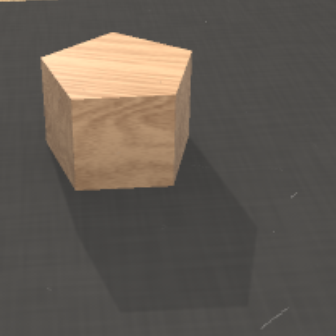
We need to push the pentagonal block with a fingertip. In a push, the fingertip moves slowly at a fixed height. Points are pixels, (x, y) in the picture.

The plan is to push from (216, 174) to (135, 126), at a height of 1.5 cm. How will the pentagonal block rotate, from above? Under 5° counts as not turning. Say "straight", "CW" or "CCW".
straight
